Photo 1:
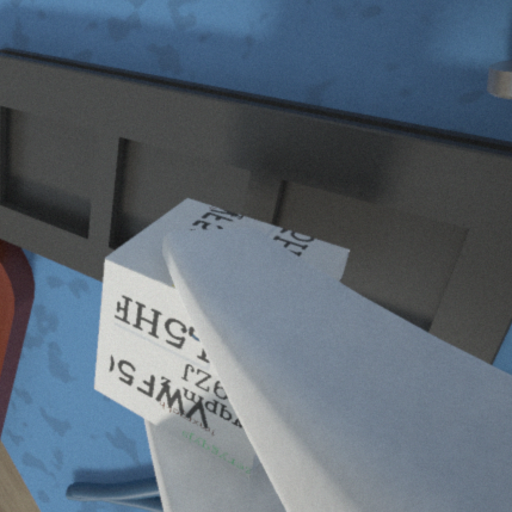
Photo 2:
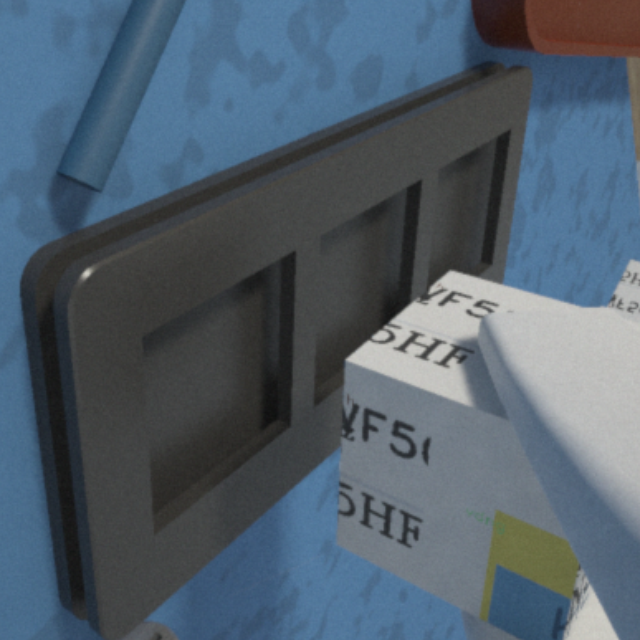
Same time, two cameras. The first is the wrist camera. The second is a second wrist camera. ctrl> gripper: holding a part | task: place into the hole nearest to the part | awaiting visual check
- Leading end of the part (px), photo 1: (248, 287)
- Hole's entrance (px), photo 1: (346, 271)
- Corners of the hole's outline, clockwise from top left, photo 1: (281, 179), (469, 228), (414, 366), (252, 303)
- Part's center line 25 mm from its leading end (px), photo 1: (185, 354)
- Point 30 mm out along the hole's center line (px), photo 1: (299, 349)
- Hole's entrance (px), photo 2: (227, 388)
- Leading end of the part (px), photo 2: (394, 402)
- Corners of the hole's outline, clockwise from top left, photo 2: (142, 336), (296, 249), (291, 426), (154, 535)
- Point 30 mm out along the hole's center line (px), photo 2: (426, 482)
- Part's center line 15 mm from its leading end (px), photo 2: (503, 445)
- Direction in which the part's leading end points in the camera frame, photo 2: [-0.78, -0.25, 0.57]
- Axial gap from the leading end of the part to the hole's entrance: 18.8 mm
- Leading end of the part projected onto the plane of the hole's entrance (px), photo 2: (281, 354)
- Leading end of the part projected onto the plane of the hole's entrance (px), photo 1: (281, 246)
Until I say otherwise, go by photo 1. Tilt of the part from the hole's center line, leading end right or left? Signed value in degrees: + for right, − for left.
2
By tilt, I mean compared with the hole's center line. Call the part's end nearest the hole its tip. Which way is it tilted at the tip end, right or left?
right
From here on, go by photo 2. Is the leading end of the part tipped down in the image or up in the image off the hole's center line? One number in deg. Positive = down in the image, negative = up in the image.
2
